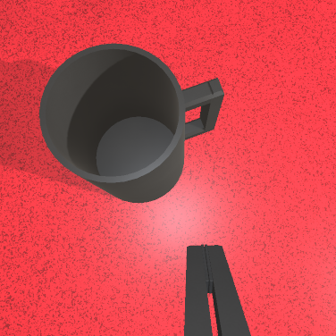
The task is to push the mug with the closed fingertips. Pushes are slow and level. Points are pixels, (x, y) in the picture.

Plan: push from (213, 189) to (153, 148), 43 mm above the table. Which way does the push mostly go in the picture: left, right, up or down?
left

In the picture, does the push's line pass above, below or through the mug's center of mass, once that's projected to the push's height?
Through it

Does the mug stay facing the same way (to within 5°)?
Yes.
